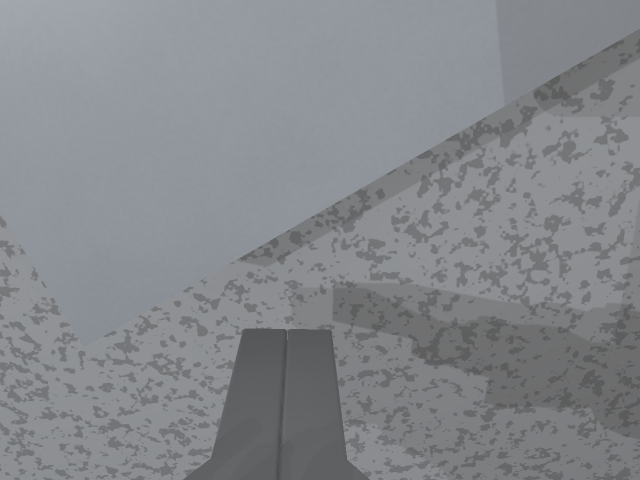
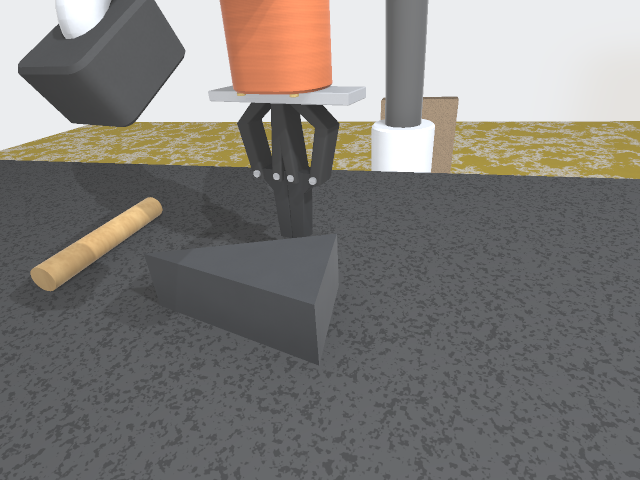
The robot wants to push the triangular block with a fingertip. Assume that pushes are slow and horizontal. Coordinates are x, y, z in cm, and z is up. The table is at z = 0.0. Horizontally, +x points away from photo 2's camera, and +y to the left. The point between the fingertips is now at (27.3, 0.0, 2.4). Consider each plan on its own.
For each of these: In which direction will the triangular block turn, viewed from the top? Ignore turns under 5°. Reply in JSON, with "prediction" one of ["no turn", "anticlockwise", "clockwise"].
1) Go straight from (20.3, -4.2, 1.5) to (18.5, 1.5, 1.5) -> {"prediction": "clockwise"}
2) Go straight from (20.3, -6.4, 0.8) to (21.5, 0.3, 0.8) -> {"prediction": "no turn"}
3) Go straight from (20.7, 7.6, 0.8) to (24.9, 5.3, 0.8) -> {"prediction": "clockwise"}
